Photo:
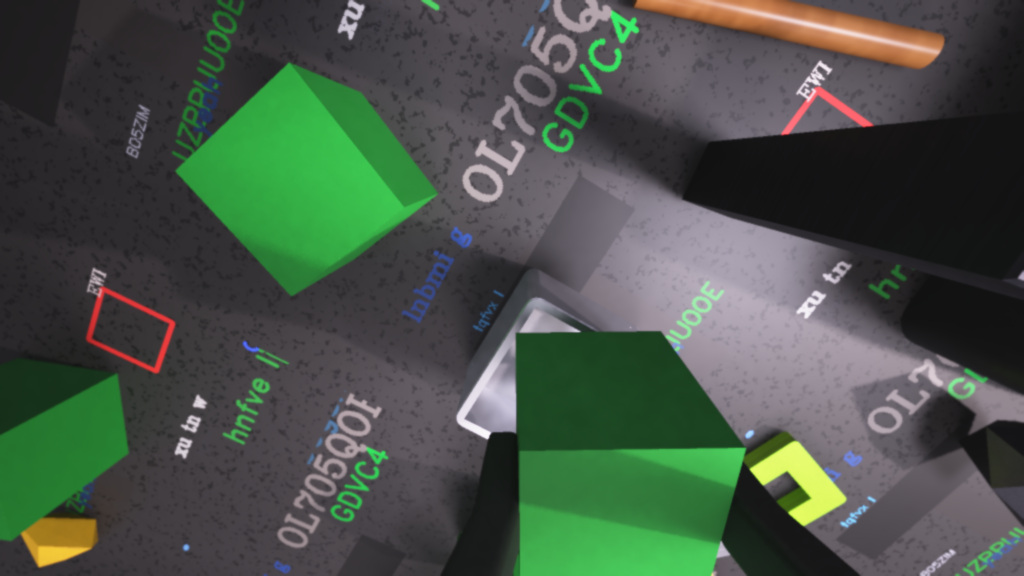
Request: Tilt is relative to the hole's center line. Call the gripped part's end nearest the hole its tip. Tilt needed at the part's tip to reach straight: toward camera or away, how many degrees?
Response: Away, 5°
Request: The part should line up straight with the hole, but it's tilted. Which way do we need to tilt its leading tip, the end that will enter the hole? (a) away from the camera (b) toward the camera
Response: a
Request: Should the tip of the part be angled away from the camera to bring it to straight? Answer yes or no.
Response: yes
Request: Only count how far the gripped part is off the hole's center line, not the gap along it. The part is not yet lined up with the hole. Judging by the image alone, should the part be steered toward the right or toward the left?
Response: Toward the left
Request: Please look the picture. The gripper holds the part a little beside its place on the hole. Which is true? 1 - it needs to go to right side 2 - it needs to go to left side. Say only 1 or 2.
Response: 2
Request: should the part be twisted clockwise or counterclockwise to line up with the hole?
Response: clockwise
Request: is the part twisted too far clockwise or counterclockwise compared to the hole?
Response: counterclockwise
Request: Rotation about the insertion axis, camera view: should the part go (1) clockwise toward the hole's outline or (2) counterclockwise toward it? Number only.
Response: 1
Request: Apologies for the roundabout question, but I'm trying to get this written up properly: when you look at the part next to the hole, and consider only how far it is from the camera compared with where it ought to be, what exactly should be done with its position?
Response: Move it farther from the camera
